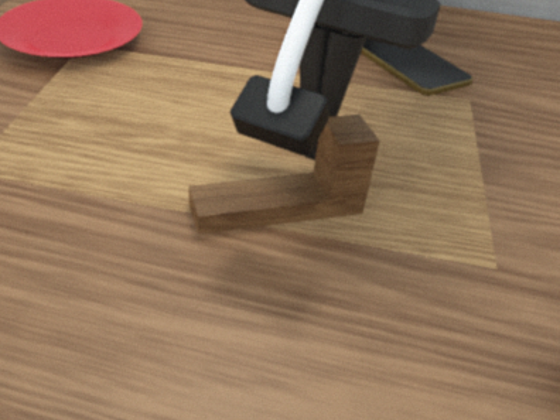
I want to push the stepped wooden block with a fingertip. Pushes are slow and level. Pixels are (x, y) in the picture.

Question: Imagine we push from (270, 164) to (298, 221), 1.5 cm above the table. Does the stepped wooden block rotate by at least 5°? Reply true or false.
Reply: true
